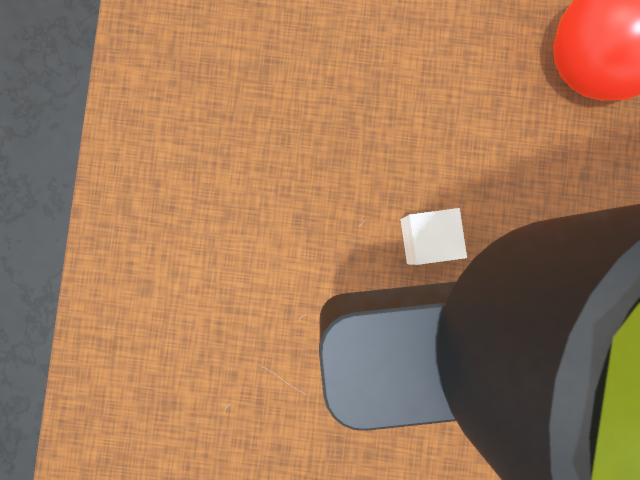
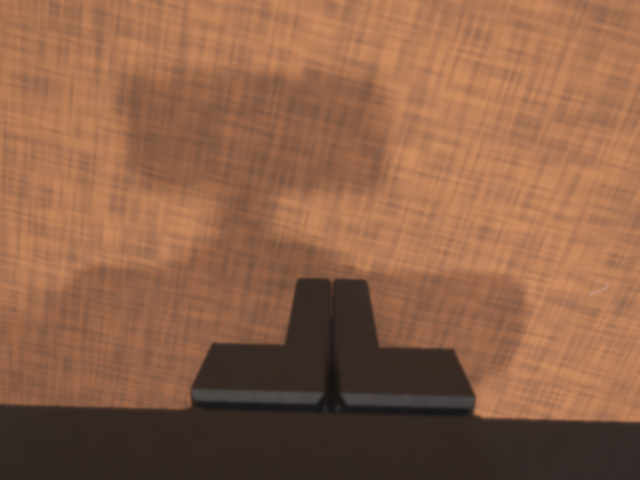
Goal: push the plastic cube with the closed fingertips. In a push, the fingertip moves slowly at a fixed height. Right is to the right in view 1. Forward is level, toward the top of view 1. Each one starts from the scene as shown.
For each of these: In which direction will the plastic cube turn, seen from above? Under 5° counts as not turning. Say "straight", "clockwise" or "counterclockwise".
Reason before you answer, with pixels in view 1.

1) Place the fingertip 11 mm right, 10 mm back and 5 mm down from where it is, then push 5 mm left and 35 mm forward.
Center of mass: (431, 237)
Path: (459, 320) to (449, 253)
Looking along the push, its line passes 9 mm right of the center of mass.
Pushing on the right turns it counterclockwise.
Answer: counterclockwise

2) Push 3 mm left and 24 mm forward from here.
Center of mass: (431, 237)
Path: (439, 302) to (434, 255)
The line of the push goes through the center of mass.
That leaves almost no lever to turn it.
Answer: straight

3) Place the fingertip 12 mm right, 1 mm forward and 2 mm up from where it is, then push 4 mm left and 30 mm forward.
Center of mass: (431, 237)
Path: (464, 301) to (455, 240)
Looking along the push, its line passes 11 mm right of the center of mass.
Pushing on the right turns it counterclockwise.
Answer: counterclockwise
